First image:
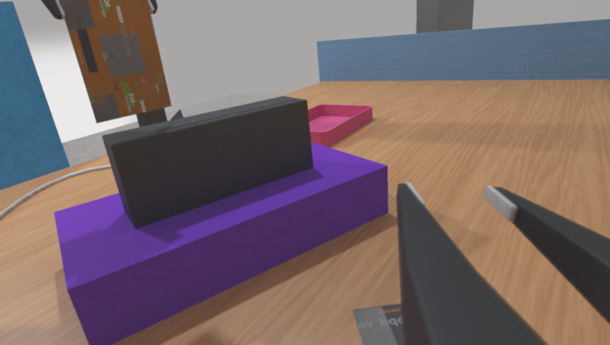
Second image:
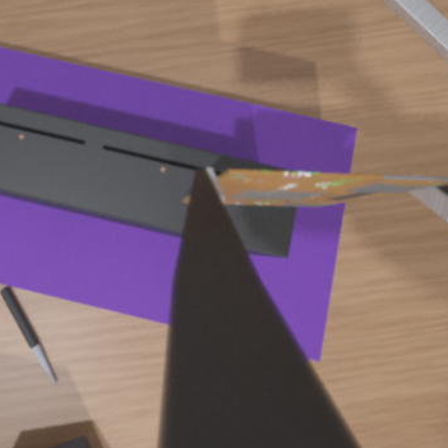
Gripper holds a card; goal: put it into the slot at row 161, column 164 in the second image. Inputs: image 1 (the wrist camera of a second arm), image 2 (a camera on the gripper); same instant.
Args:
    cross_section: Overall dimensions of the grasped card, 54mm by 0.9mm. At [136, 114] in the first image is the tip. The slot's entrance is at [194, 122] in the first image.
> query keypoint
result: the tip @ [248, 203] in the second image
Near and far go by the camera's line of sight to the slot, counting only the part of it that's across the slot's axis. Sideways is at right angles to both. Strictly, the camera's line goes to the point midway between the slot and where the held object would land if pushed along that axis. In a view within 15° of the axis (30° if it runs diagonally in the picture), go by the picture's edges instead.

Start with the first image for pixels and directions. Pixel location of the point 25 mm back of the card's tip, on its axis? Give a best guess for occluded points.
[126, 78]
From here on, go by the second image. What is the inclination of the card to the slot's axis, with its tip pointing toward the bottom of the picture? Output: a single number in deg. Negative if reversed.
0
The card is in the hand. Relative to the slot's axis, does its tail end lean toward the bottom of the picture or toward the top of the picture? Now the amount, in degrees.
0°
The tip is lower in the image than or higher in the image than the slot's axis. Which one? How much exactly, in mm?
19 mm lower
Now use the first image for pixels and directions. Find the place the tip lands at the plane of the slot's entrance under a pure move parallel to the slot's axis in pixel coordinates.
[140, 131]
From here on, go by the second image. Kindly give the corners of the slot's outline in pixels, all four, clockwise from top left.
[104, 144], [226, 173], [226, 177], [102, 149]
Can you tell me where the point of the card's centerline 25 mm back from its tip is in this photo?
[267, 198]
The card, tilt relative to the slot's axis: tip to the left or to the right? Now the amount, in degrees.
0°
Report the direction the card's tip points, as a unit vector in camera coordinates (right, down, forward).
[0.00, 0.16, 0.99]
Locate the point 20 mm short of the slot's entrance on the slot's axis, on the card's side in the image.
[169, 152]
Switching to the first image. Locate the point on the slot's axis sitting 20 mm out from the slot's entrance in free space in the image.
[189, 95]
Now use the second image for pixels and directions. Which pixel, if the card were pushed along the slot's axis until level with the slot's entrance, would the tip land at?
[241, 205]
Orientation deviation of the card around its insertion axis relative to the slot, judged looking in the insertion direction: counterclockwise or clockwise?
counterclockwise
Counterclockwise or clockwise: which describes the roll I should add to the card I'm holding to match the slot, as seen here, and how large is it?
Clockwise, 11°.
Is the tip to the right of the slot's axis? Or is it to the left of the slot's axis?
Right
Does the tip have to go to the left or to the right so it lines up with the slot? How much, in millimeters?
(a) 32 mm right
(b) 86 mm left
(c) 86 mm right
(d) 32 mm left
d
